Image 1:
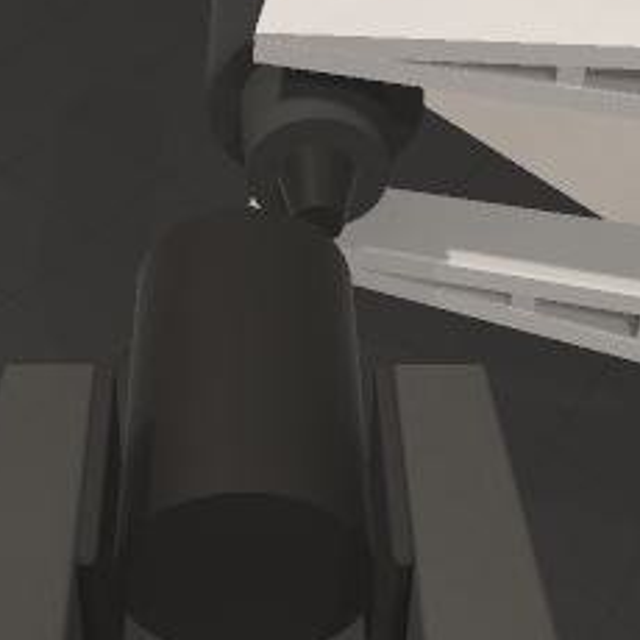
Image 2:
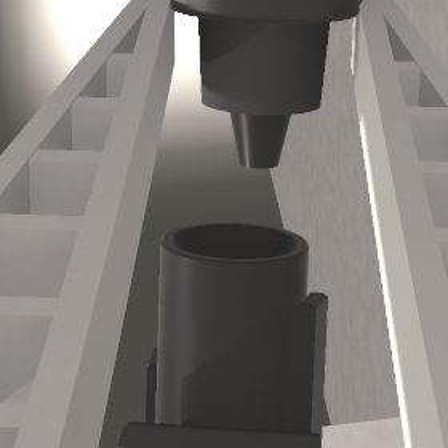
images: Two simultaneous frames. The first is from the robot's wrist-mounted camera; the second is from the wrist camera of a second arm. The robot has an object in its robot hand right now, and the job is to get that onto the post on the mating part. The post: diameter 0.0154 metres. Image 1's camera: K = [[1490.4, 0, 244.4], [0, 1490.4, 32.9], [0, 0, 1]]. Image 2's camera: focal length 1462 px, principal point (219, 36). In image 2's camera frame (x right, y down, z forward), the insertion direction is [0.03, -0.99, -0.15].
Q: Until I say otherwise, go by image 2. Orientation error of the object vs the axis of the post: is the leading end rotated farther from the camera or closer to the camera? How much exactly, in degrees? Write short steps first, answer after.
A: Leading end at (234, 240)
20 mm back along its center line: (229, 396)
If it were straight, that would be at (229, 395)
The difference has a component of 1.0 px closer to the camera
At about 3.12 px/mm, that's 1.0 / 3.12 = 0.3 mm
Its rear end leans asin(0.3 / 20) = 1° that way, so its leading end points farther from the camera
Answer: 1° farther

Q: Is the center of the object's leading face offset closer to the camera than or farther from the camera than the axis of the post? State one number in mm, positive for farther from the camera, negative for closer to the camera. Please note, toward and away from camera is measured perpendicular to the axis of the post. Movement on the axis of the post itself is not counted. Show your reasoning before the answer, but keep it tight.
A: Image 2: leading end at (234, 240), post at (258, 164)
Image 1: leading end at (244, 286), post at (319, 224)
Let g be the gap along the axis, d the offset away from image 2's camera, and s the offset to the right in image 2
s ≈ -2.5 mm
In image 2 it looks 9.5 mm out along the axis: 0.97 g - 0.23 d = 9.5
In image 1 it looks -6.6 mm across the axis (right is positive): -0.99 d - 0.11 s = -6.6
Solving: g = 11.4 mm, d = 6.9 mm
Answer: 6.9
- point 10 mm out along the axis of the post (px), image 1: (322, 300)
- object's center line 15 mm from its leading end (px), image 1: (244, 421)
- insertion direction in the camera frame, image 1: [0.02, -0.55, 0.83]
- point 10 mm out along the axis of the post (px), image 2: (255, 246)
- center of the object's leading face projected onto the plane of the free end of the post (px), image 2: (237, 150)
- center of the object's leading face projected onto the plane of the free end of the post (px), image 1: (246, 199)
